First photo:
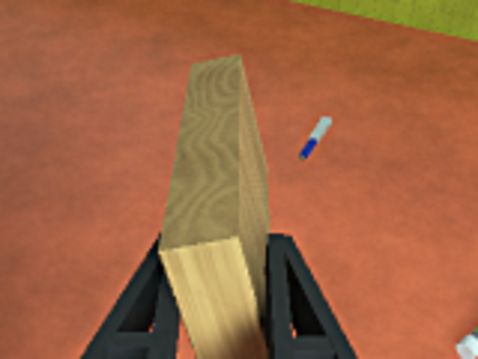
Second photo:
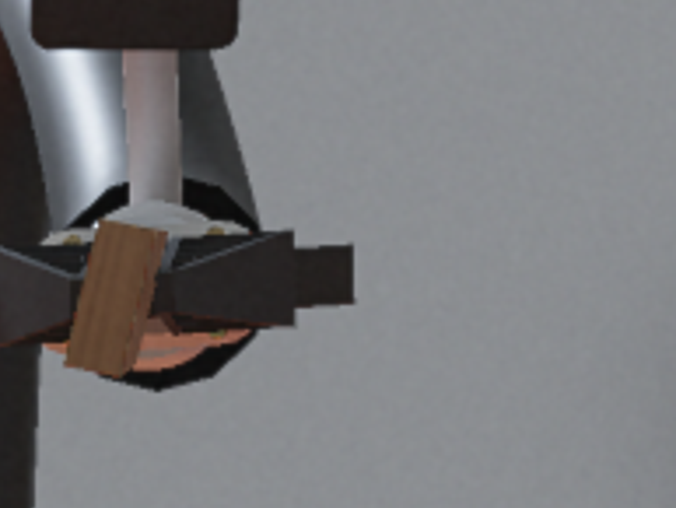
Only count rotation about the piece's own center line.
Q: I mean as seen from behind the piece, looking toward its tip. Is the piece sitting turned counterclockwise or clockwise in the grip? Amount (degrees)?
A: Counterclockwise, 15°
